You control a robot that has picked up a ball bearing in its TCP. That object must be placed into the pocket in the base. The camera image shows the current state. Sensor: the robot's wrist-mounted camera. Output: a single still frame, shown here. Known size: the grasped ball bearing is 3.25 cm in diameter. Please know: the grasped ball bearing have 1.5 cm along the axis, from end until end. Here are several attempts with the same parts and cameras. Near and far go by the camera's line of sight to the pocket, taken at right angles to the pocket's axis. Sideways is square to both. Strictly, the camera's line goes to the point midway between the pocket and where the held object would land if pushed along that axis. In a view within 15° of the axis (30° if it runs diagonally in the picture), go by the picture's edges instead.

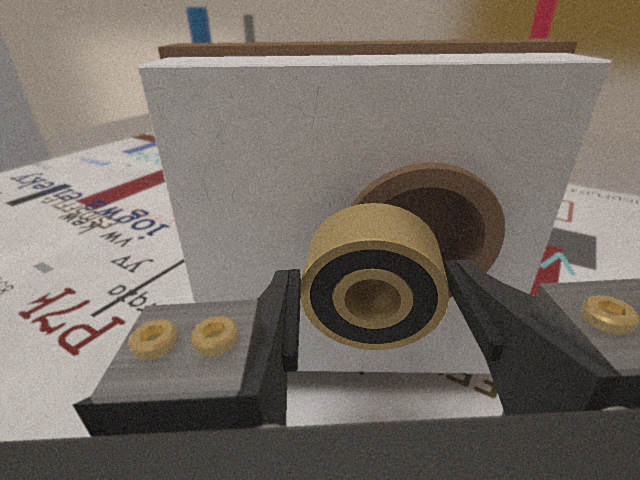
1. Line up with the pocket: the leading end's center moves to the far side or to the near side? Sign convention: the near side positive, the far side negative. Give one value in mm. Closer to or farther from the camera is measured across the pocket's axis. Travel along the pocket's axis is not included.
-4.6
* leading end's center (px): [372, 260]
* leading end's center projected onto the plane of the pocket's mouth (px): [369, 243]
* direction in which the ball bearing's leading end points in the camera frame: [0.12, -0.55, 0.82]

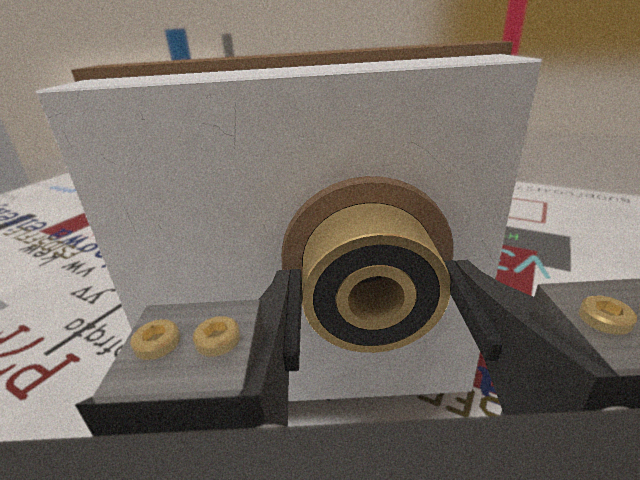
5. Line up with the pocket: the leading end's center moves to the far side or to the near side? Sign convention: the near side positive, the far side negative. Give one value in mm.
-0.1
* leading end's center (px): [367, 262]
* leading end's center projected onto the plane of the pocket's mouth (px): [367, 262]
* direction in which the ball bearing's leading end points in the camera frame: [-0.02, -0.49, 0.87]

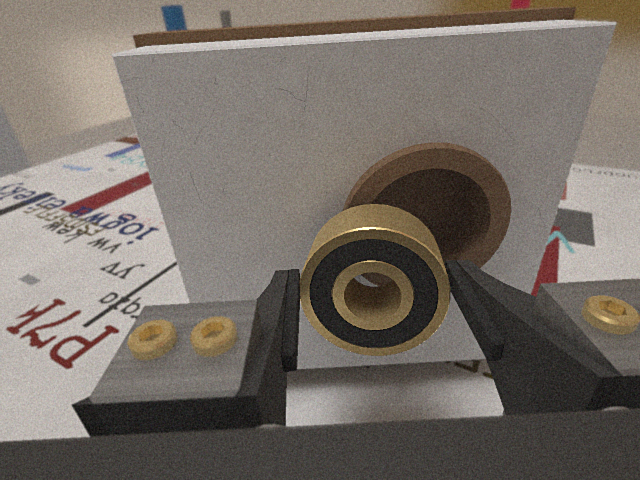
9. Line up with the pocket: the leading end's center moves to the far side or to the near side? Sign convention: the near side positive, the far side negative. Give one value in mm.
0.6
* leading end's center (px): [373, 265]
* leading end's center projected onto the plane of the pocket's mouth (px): [369, 251]
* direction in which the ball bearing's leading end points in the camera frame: [0.15, -0.40, 0.90]

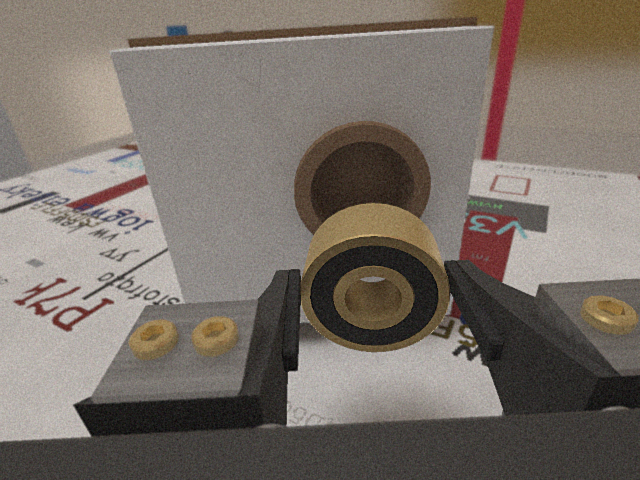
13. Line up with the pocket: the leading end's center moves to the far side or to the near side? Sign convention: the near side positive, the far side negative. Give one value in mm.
5.2
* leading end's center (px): [371, 262]
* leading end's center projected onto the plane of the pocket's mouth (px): [358, 209]
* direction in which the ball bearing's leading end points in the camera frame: [0.10, -0.50, 0.86]

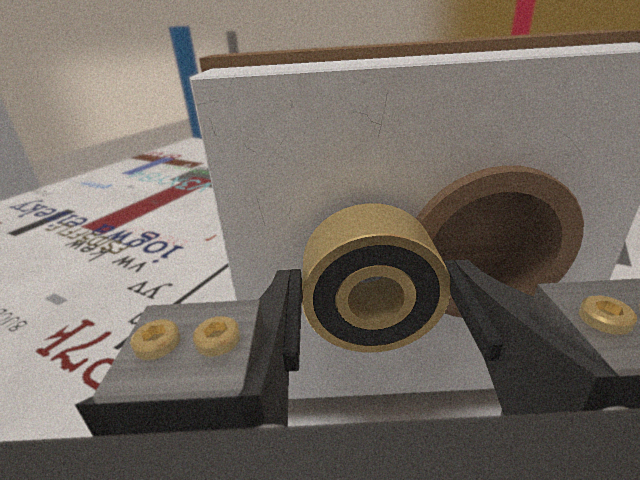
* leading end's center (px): [367, 262]
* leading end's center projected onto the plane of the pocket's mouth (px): [367, 262]
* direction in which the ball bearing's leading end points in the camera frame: [-0.02, -0.49, 0.87]

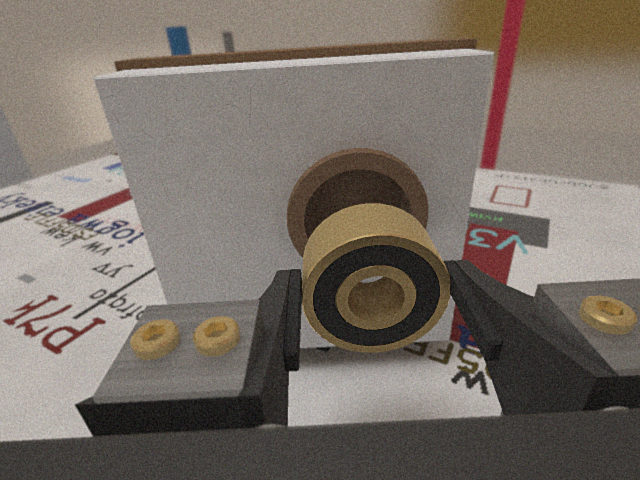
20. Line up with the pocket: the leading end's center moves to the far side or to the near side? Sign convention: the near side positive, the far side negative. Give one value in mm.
0.0
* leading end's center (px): [367, 262]
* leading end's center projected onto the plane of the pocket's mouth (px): [357, 221]
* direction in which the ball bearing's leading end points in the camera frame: [-0.02, -0.49, 0.87]

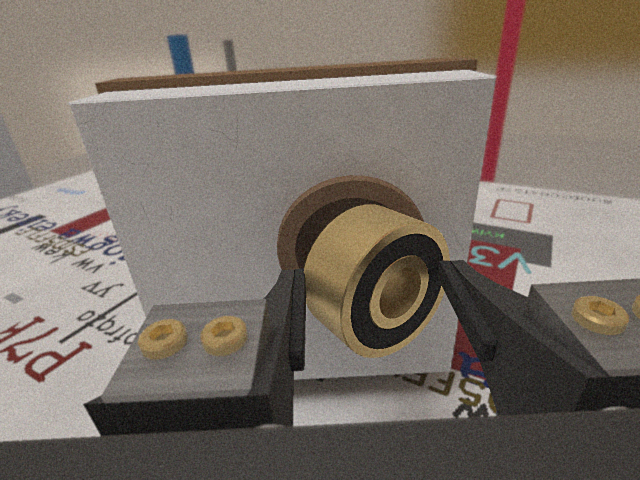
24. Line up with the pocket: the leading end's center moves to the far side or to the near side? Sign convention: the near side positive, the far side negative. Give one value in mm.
-3.6
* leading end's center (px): [358, 267]
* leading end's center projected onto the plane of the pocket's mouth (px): [352, 239]
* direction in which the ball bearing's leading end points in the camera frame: [-0.55, -0.32, 0.77]

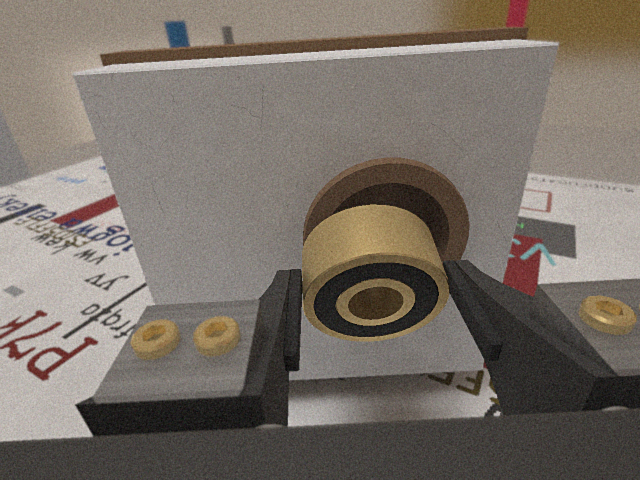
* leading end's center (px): [366, 255]
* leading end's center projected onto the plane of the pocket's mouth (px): [364, 244]
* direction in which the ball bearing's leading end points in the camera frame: [-0.04, -0.70, 0.71]
